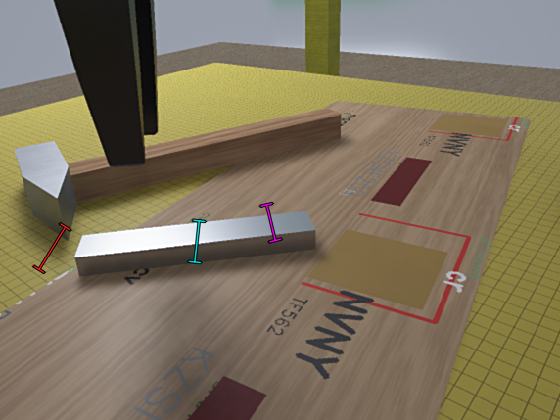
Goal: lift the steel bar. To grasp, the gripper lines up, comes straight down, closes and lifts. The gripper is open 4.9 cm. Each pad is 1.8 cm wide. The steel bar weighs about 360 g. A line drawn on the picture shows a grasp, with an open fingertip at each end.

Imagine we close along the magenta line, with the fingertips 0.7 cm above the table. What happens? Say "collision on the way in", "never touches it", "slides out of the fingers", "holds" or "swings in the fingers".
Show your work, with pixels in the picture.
Open fingertips: (266, 204) and (275, 240)
Way in: a finger hits the steel bar at (286, 230).
Answer: collision on the way in
